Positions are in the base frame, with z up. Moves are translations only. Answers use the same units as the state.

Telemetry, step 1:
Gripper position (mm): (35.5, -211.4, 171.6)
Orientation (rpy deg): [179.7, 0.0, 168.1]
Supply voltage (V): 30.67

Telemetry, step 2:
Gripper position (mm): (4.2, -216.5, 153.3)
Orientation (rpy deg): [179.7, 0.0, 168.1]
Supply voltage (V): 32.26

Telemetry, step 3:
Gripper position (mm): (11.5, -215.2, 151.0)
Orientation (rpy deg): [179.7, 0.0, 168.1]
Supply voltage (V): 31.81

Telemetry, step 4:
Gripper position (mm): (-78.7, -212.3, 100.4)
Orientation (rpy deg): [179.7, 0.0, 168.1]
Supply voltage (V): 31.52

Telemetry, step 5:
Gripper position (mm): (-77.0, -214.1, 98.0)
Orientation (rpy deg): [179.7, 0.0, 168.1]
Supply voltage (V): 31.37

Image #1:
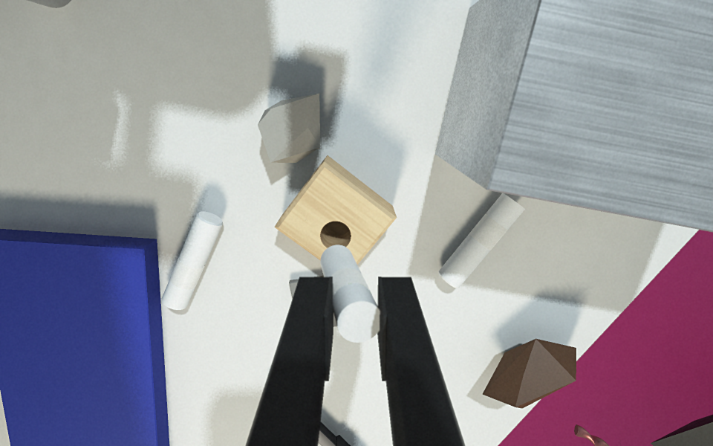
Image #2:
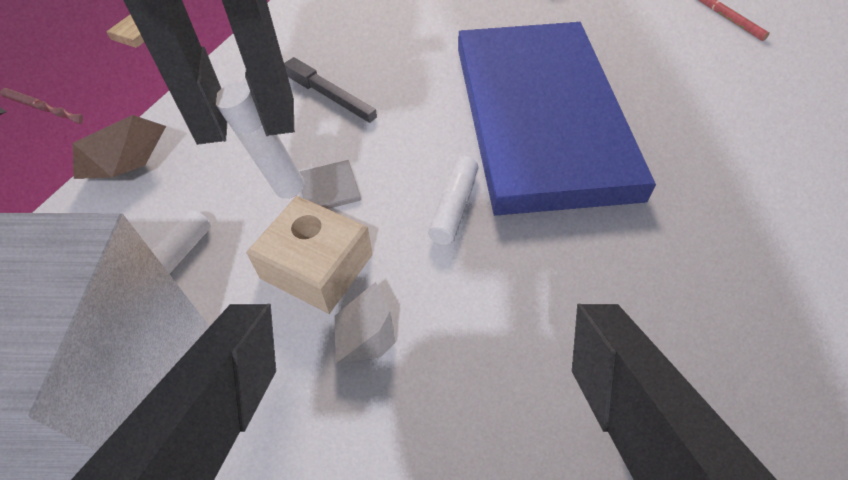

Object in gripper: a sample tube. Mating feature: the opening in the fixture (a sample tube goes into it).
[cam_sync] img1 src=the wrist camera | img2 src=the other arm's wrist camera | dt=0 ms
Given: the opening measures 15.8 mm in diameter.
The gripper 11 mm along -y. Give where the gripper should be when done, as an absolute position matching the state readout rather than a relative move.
(-77.0, -225.1, 98.0)
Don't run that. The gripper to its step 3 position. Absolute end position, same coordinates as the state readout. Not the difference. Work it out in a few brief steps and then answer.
Now at (-77.0, -214.1, 98.0)
Move by (88.5, -1.1, 53.0)
x: -77.0 + 88.5 = 11.5
y: -214.1 - 1.1 = -215.2
z: 98.0 + 53.0 = 151.0
=> (11.5, -215.2, 151.0)
